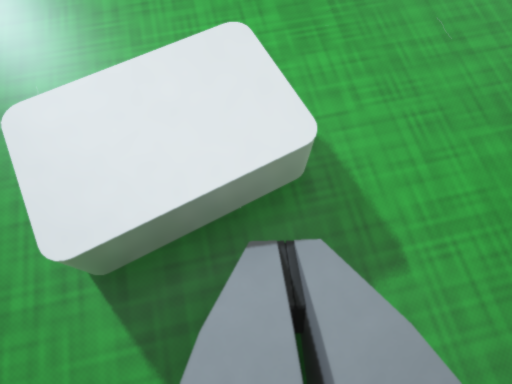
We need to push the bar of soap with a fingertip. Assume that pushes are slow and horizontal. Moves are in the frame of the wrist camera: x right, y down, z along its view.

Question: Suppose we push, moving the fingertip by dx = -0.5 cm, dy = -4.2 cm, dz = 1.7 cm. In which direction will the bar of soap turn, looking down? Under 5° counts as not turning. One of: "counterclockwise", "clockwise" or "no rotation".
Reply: counterclockwise
